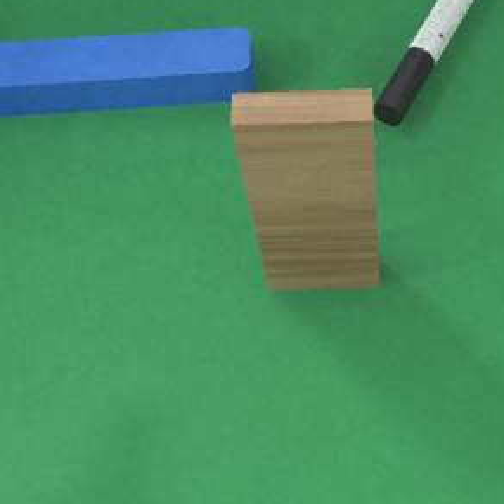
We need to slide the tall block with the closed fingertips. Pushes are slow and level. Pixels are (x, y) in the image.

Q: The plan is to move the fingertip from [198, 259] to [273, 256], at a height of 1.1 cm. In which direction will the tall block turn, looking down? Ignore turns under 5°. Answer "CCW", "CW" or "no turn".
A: no turn
